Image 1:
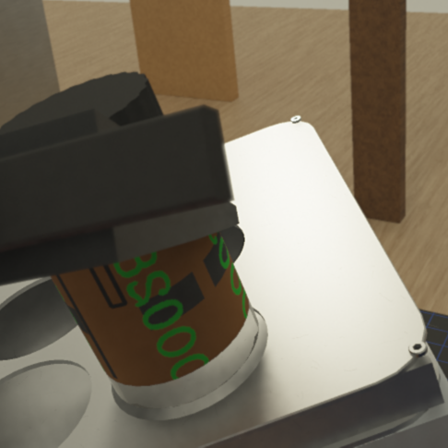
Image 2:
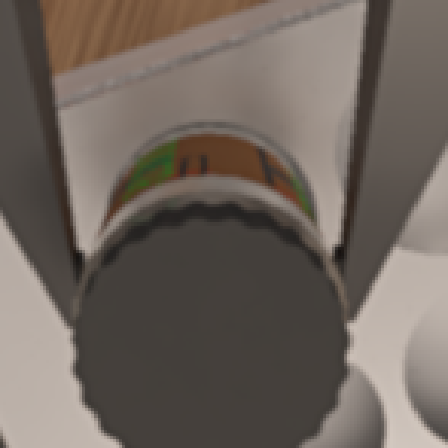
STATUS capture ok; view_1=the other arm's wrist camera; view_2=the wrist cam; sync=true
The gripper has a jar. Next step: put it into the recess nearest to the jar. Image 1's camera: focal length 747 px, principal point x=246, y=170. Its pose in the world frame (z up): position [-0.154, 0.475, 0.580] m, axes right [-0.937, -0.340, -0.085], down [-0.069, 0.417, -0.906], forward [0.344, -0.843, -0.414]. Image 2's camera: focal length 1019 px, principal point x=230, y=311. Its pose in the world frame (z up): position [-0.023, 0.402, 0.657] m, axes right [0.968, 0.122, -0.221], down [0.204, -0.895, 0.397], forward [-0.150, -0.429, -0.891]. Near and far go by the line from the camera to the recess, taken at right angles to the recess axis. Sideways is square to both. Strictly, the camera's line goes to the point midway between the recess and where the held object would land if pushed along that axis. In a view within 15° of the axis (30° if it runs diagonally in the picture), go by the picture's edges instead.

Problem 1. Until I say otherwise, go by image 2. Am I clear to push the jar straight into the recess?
Yes. It's lined up and straight, so slide it straight in.
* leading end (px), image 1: x=187, y=353
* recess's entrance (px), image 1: x=189, y=354
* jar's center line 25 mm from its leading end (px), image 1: x=154, y=287
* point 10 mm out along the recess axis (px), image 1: x=176, y=329
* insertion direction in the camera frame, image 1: [0.33, 0.84, 0.42]
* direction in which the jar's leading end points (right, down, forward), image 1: [0.34, 0.84, 0.42]
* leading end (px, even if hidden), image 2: x=209, y=225
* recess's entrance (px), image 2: x=212, y=229
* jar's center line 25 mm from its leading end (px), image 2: x=209, y=255
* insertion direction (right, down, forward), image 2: [-0.02, -0.33, 0.94]
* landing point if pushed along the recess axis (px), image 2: x=209, y=223
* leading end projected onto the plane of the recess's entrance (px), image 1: x=189, y=357
